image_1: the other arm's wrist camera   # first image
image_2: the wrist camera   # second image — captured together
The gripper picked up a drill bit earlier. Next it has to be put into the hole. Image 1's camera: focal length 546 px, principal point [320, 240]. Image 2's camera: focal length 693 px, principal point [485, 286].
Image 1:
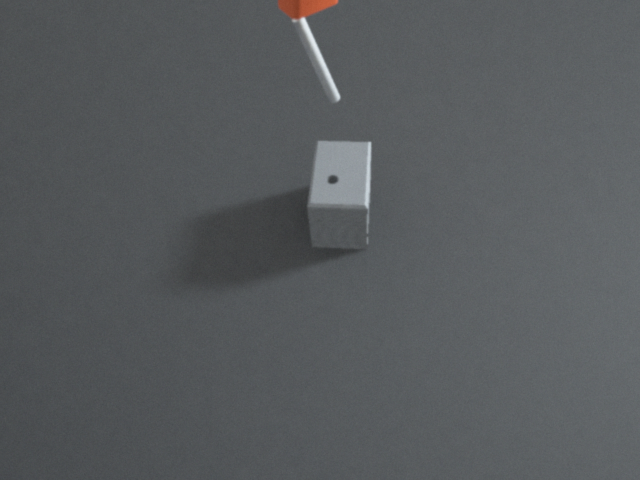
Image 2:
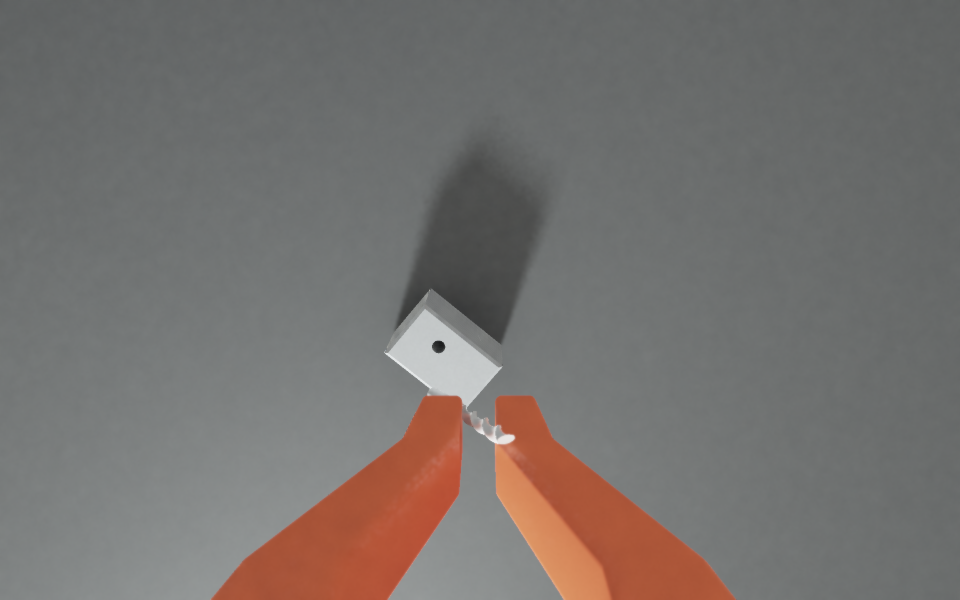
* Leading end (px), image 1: [335, 100]
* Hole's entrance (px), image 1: [332, 179]
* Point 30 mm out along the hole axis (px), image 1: [328, 105]
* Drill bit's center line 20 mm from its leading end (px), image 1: [305, 35]
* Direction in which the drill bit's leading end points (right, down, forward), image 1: [0.39, 0.63, 0.68]
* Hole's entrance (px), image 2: [438, 346]
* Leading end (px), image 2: [433, 393]
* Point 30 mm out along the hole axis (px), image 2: [430, 382]
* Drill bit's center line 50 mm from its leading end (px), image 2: [495, 432]
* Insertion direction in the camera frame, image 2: [0.00, -0.20, 0.98]
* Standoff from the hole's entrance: 30 mm
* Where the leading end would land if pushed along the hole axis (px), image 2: [441, 356]
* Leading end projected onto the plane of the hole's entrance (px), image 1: [338, 174]

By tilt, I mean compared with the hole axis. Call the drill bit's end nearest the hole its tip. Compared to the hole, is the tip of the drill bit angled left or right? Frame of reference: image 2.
Left.

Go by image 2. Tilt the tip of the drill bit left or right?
Right

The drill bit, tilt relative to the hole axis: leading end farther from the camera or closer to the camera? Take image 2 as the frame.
Farther

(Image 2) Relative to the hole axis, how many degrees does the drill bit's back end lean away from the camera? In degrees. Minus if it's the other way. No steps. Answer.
-16

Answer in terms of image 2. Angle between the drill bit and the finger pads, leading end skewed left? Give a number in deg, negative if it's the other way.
16

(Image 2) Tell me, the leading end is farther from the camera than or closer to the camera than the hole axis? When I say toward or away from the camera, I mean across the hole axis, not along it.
Farther

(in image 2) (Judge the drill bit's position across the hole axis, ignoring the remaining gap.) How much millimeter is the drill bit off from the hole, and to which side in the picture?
1 mm to the right

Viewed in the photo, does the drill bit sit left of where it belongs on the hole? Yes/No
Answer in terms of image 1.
No

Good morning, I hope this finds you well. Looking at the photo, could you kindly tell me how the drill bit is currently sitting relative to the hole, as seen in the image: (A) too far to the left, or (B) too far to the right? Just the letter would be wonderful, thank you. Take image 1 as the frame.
B
